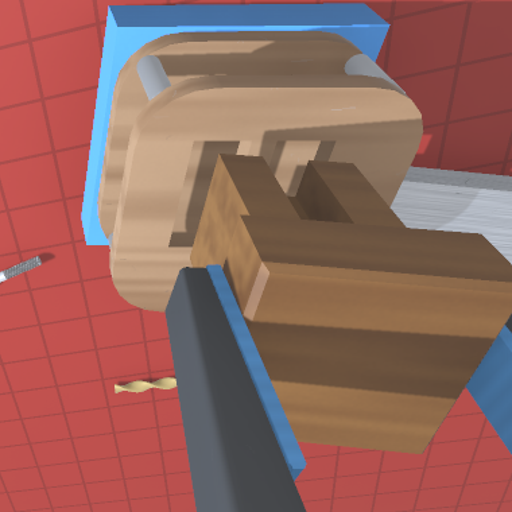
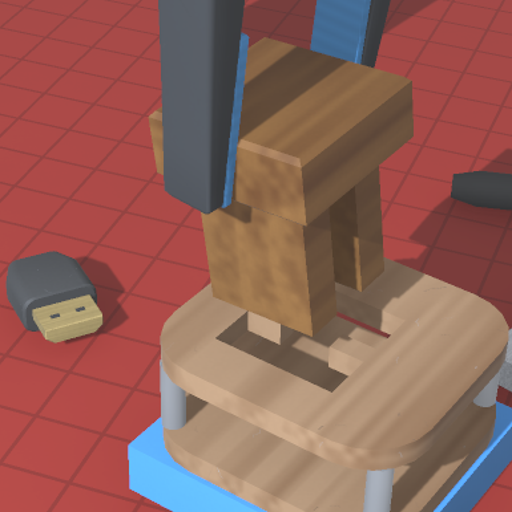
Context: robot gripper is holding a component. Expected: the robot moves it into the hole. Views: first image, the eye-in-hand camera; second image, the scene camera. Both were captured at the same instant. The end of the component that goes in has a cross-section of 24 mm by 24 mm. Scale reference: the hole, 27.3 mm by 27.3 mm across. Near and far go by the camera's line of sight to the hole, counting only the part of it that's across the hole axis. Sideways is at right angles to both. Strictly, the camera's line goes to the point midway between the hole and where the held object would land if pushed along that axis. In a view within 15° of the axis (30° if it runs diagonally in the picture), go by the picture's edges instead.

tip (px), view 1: (265, 210)
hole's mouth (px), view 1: (246, 197)
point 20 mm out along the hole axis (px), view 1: (280, 261)
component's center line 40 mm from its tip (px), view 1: (342, 354)
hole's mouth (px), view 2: (311, 329)
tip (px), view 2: (299, 287)
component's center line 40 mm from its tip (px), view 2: (282, 109)
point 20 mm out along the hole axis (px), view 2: (316, 247)
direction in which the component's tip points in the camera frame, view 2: [0.06, 0.79, 0.61]
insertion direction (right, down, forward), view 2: [-0.06, 0.80, 0.60]
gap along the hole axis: 8.9 mm
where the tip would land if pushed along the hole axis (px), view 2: (297, 323)
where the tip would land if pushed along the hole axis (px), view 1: (251, 184)

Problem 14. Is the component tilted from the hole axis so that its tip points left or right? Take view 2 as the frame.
right

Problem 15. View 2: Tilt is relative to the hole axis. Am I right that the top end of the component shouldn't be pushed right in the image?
No

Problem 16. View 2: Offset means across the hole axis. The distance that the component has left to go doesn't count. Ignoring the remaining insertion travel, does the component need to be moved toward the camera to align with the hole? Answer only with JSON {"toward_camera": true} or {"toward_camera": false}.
{"toward_camera": true}

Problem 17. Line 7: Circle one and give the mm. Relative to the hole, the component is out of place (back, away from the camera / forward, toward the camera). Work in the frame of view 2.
Back, away from the camera, 1.8 mm

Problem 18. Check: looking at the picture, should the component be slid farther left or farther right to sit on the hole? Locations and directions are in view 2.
Farther right

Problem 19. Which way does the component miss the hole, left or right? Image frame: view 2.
left

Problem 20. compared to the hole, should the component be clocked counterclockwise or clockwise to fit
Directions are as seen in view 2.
counterclockwise

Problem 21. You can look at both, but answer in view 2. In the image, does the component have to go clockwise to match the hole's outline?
No.
